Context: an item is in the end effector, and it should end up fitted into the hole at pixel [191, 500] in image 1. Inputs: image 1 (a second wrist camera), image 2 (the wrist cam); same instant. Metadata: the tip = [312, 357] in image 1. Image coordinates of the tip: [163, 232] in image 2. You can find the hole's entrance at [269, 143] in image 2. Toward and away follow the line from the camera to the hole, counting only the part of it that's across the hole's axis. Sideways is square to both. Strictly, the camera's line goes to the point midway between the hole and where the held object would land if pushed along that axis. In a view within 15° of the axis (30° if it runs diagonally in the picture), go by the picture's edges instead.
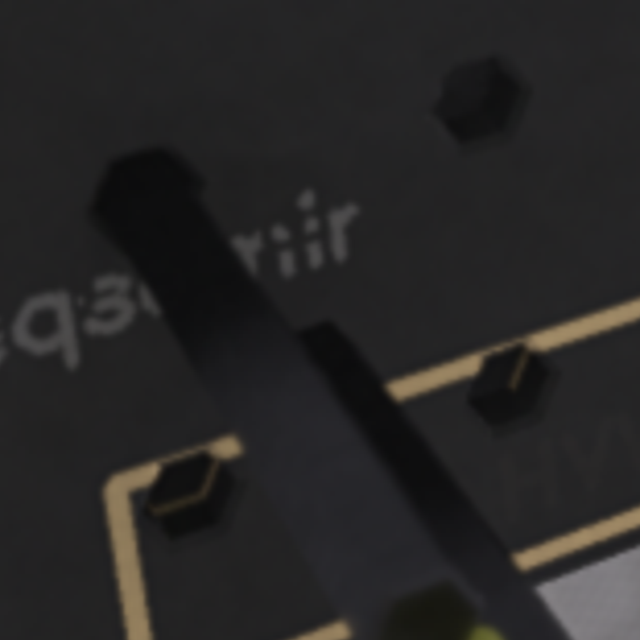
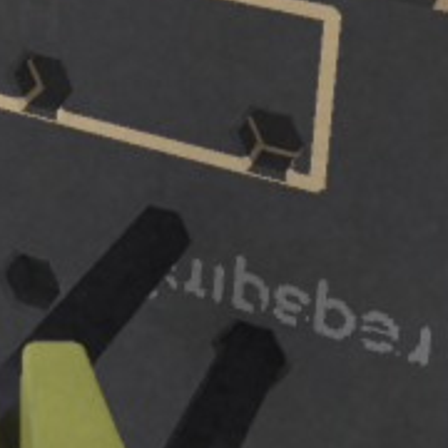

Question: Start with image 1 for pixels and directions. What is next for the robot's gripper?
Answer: Swing the item's back end 4° nearer to the camera, pivoting on its tip. Move the item 10.0 mm to the left and 5.7 mm further from the camera. Then slide it straight in.
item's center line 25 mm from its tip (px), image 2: [39, 376]
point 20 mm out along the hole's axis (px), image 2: [193, 258]
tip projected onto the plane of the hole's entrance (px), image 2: [176, 214]
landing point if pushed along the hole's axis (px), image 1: [294, 331]
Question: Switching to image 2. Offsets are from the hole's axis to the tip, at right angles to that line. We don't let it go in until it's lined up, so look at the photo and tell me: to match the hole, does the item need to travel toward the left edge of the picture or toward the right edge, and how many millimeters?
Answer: Toward the right edge, 2.9 mm
